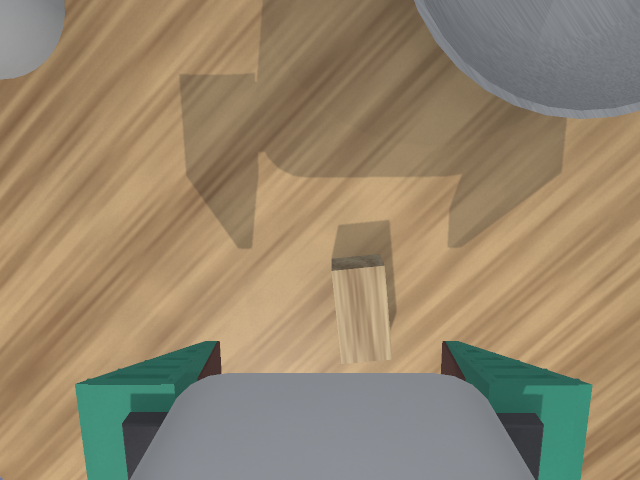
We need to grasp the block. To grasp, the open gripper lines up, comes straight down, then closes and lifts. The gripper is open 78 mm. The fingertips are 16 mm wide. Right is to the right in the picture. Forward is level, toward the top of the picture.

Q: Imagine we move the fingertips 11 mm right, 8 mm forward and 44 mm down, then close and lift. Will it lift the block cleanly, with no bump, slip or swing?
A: Yes

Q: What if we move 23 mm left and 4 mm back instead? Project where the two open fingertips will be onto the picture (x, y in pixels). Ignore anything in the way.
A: [157, 372] and [375, 372]

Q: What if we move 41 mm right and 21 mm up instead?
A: [337, 393] and [589, 394]

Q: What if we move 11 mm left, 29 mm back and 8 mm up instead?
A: [189, 448] and [410, 448]

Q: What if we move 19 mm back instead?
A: [223, 410] and [438, 411]
